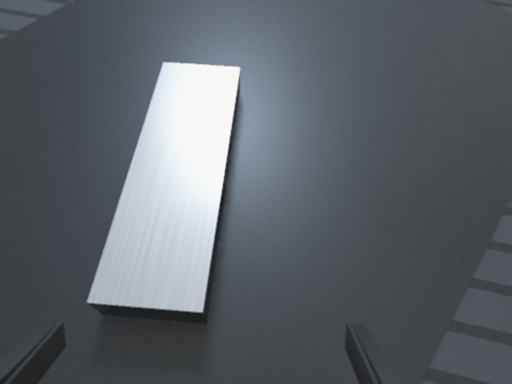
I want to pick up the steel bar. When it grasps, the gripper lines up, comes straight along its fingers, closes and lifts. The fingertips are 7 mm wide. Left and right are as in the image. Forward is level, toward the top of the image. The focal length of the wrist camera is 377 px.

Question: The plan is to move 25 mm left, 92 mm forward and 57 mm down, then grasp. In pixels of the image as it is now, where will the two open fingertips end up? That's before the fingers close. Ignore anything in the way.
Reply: [110, 166] and [246, 168]

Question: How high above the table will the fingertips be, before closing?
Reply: 10 mm

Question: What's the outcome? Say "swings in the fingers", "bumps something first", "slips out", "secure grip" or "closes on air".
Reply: secure grip
